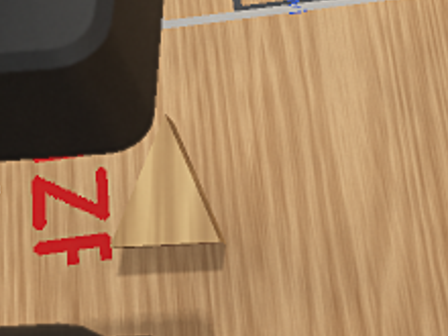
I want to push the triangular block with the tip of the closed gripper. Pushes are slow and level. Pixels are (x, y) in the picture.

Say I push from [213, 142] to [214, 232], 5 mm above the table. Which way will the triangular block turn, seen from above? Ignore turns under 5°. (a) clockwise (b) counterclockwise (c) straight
a
